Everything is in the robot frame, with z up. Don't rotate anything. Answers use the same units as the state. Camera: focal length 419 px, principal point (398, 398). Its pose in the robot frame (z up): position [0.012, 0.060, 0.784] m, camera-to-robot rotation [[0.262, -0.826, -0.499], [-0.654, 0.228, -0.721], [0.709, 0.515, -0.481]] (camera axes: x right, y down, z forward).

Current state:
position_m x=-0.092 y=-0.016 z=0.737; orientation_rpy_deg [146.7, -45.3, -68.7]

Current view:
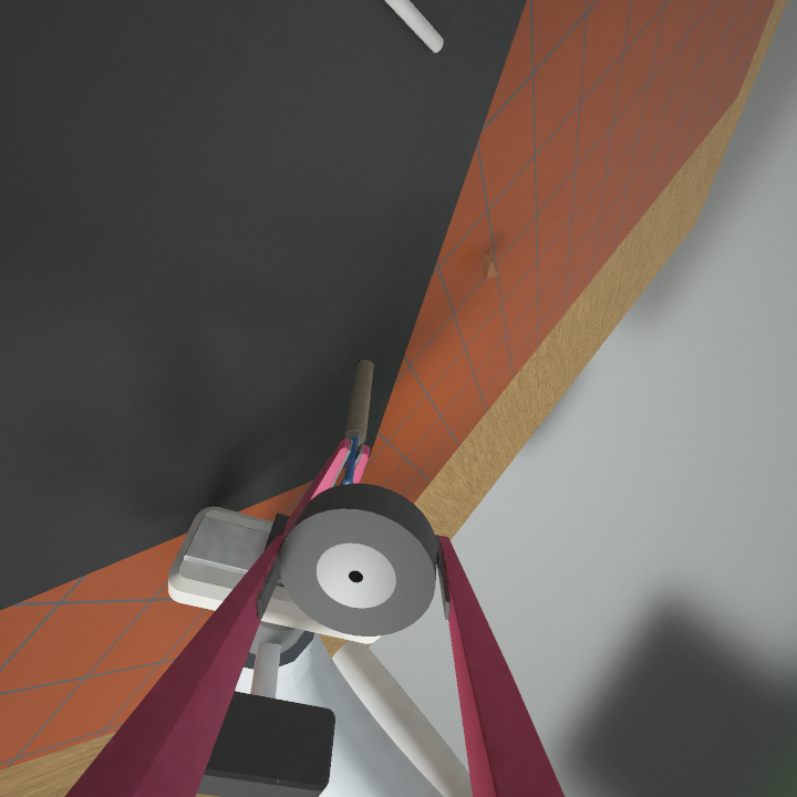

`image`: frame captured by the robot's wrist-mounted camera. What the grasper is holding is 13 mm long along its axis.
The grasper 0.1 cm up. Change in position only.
x=0.000 y=0.000 z=0.001

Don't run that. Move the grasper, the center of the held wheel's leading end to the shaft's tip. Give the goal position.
x=-0.094 y=-0.030 z=0.713
